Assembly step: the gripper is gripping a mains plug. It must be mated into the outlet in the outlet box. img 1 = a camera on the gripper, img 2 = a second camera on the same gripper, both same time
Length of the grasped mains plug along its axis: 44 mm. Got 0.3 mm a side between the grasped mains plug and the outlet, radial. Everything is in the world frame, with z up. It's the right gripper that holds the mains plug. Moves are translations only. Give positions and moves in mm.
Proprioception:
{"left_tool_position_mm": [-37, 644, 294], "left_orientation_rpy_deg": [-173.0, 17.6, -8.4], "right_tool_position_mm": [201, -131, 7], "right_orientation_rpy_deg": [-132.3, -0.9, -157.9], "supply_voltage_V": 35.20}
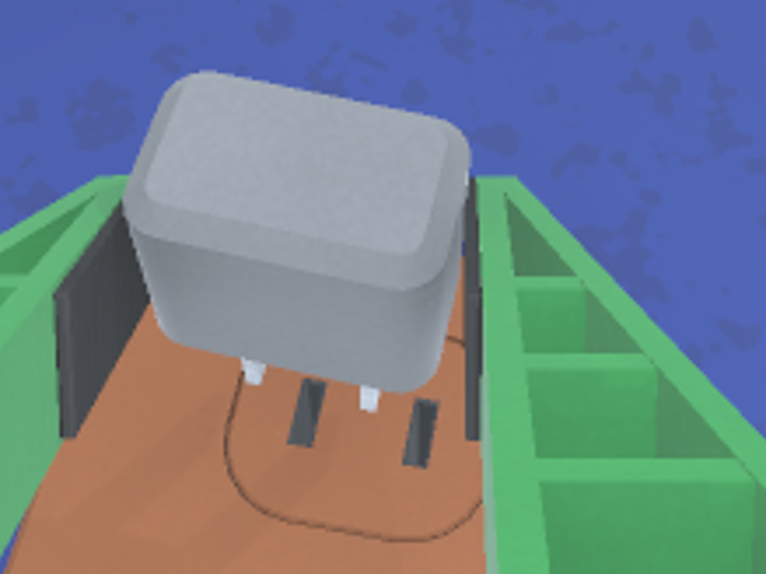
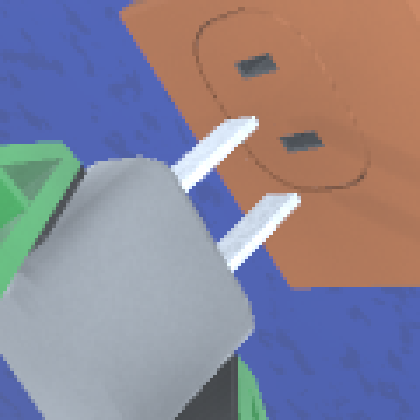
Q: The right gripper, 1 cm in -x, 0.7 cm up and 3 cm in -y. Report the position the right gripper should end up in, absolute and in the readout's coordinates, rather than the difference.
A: [191, -161, 14]
